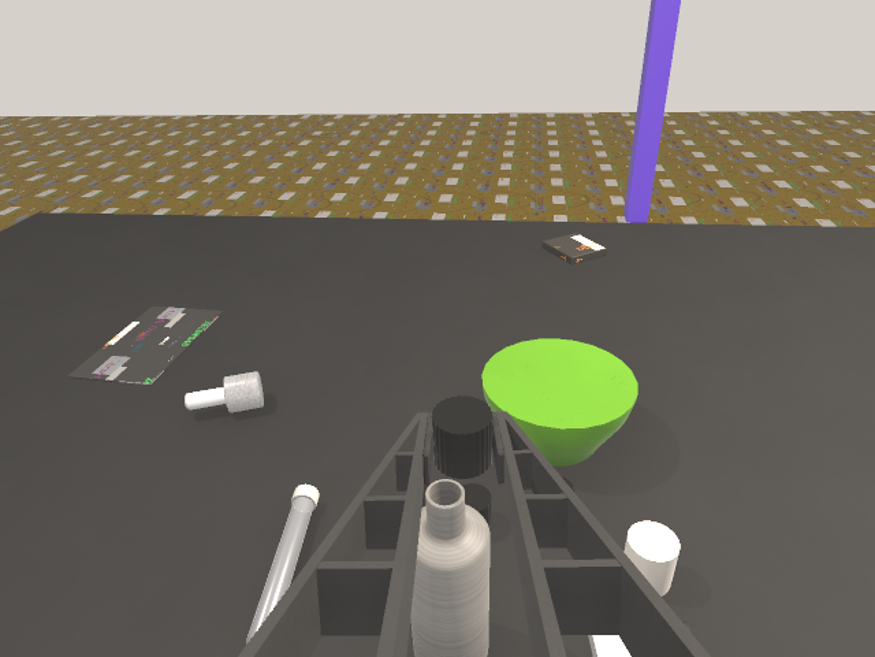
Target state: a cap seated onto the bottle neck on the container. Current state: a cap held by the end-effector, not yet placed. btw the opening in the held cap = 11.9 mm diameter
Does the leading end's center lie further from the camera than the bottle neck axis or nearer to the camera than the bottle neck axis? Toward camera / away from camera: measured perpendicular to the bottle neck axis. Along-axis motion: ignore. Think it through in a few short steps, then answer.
Leading end at (462, 458), bottle neck at (445, 493)
Gap along the axis ≈ 14.0 mm
Pushed straight on, it lands at (463, 496)
Its miss has a component of 3.5 px nearer to the camera
Scale that way ≈ 2.7 px/mm
Offset = 3.5 / 2.7 = 1.3 mm
So: Nearer

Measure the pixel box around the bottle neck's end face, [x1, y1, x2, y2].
[425, 478, 464, 508]

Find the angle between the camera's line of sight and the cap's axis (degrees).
47°
